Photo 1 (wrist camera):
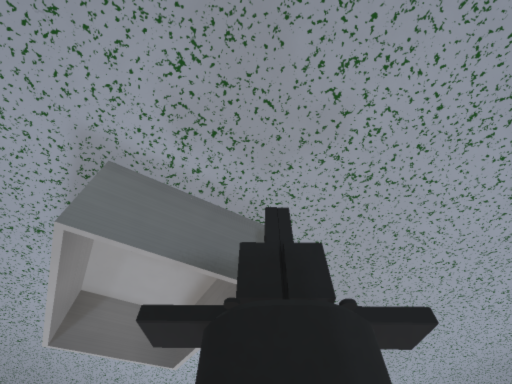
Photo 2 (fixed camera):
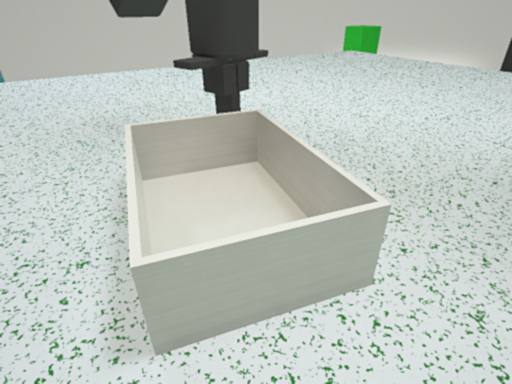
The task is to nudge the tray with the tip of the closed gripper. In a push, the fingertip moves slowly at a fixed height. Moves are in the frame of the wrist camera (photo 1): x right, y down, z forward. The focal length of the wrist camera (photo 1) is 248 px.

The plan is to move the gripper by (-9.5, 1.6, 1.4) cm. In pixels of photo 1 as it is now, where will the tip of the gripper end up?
(108, 248)

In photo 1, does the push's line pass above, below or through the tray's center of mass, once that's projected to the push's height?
Above it

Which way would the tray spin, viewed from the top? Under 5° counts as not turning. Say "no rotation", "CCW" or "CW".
CCW
